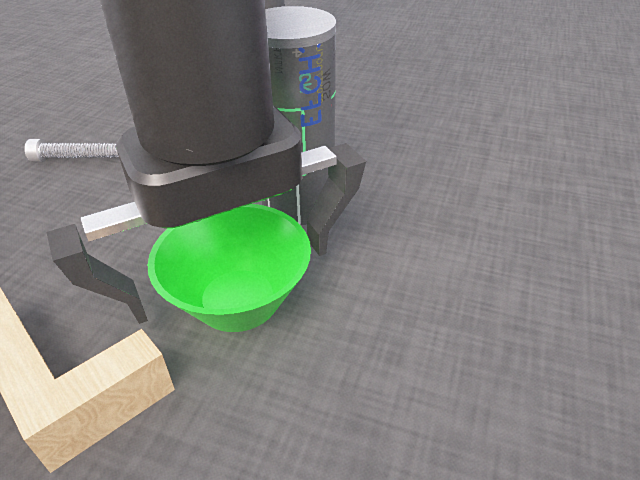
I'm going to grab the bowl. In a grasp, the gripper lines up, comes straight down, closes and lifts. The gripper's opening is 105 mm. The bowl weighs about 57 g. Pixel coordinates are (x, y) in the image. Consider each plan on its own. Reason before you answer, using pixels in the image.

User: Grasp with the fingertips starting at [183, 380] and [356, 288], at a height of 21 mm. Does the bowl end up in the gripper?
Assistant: Way in: clear.
The fingers overlap it by 18 mm from their tips.
They only catch its edge, so the first finger pushes it aside.
Answer: No

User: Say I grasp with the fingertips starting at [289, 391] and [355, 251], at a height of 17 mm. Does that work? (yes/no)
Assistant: Way in: clear.
Between the pads: nothing. They close 6 mm to the side of it.
Answer: no

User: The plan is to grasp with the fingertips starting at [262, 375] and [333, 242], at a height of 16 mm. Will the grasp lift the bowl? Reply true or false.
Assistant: Way in: clear.
The fingers overlap it by 24 mm from their tips.
They only catch its edge, so the first finger pushes it aside.
Answer: false
